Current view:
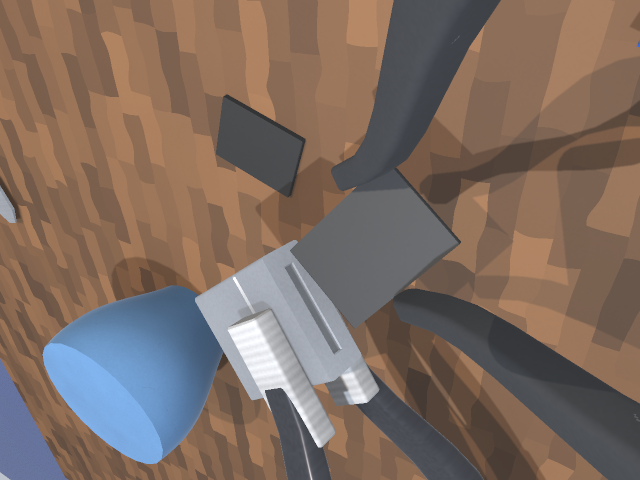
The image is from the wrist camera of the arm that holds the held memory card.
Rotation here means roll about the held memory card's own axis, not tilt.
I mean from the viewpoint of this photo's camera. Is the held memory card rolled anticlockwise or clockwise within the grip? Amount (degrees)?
6.0° clockwise

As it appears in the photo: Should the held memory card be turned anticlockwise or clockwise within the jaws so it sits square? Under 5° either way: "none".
Anticlockwise
